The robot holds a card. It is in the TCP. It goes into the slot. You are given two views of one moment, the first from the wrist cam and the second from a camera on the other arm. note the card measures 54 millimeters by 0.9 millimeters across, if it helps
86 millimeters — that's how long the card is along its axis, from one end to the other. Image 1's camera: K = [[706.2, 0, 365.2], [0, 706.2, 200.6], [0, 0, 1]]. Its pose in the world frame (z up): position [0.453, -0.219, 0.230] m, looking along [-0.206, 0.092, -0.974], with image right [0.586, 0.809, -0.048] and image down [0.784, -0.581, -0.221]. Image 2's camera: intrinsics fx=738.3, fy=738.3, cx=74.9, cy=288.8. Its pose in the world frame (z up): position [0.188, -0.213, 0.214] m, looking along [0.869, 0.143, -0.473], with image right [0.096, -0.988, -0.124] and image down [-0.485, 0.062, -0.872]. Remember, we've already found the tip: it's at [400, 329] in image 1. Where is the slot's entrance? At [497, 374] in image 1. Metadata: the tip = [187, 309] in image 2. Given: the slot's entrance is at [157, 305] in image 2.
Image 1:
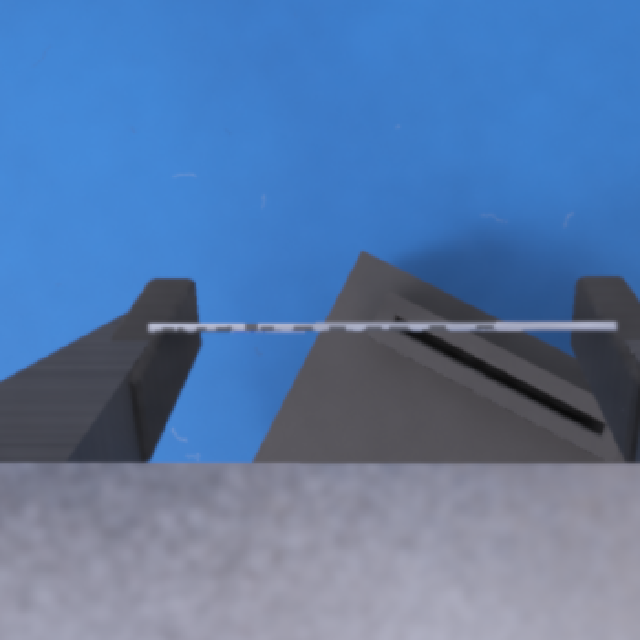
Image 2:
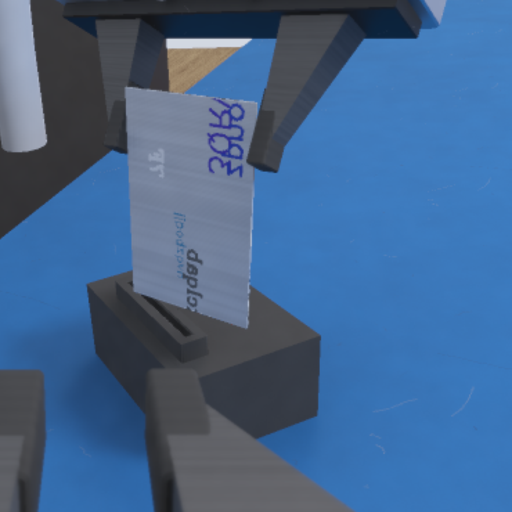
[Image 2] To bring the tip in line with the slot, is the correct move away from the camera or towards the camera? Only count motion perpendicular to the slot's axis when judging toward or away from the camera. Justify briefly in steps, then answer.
Tip at [187, 309], slot at [157, 305]
Gap along the axis ≈ 10.5 mm
Pushed straight in, it lands at [188, 331]
Its miss has a component of 27.5 px towards the camera
Scale that way ≈ 1.23 px/mm
Offset = 27.5 / 1.23 = 22.4 mm
So: Away

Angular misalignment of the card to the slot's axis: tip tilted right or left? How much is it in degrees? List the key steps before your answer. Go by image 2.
Tip at [187, 309]
50 mm back along its center line: [187, 191]
If it were straight, that would be at [180, 192]
The difference has a component of 6.8 px right
At about 2.73 px/mm, that's 6.8 / 2.73 = 2.5 mm
Its back end leans asin(2.5 / 50) = 3° that way, so its tip points left
So: Left, 3 deg

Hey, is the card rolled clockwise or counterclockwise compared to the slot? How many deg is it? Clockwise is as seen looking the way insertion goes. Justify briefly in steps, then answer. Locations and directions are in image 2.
Across its tip, its midline runs from [136, 292] to [244, 327]
Matched to the slot, that would run from [158, 283] to [221, 338]
So it's rolled about 27° counterclockwise
So: Counterclockwise, 27 deg

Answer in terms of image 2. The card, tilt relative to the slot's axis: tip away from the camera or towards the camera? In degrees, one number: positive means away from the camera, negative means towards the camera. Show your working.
Tip at [187, 309]
50 mm back along its center line: [187, 191]
If it were straight, that would be at [180, 192]
The difference has a component of 0.7 px away from the camera
At about 1.01 px/mm, that's 0.7 / 1.01 = 0.7 mm
Its back end leans asin(0.7 / 50) = 1° that way, so its tip points towards the camera
So: -1

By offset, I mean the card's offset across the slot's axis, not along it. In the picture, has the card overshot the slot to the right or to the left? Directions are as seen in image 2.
It has overshot to the right.

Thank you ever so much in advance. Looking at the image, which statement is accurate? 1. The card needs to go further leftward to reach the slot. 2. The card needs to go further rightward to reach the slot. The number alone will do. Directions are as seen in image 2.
1
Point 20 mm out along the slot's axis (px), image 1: [509, 376]
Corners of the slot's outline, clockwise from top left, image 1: [397, 315], [607, 424], [602, 436], [391, 326]
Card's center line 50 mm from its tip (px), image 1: [391, 328]
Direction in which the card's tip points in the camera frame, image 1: [0.08, 0.18, 0.98]
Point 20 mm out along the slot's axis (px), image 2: [154, 265]
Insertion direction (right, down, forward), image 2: [0.12, 0.87, 0.47]
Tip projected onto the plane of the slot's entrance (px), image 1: [400, 330]
